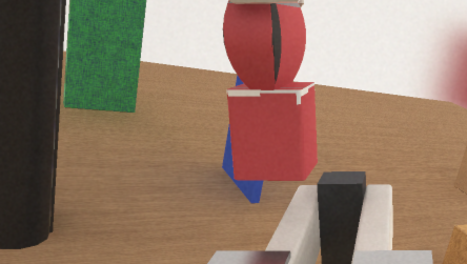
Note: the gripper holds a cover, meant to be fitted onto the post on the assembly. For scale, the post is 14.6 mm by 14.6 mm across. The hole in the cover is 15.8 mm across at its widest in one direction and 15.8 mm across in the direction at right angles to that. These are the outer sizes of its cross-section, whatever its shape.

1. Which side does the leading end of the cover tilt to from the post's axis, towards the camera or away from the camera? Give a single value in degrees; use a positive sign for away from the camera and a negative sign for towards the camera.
1

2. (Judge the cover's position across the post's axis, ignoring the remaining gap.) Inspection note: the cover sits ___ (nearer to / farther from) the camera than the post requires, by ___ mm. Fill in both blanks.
Nearer to, 17.0 mm

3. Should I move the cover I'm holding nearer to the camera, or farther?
I should move it farther.
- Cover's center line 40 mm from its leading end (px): [269, 29]

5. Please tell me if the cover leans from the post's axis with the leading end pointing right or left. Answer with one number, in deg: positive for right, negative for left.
-1
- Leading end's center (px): [278, 170]

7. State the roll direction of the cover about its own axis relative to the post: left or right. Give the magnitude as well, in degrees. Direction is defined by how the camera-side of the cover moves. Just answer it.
Left, 1°
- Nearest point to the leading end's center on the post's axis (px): [341, 153]
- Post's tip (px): [342, 177]
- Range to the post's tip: 16.9 cm
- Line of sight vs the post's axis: 74°
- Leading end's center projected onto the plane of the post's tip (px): [280, 197]
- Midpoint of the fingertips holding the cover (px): [271, 7]
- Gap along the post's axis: 8.2 mm
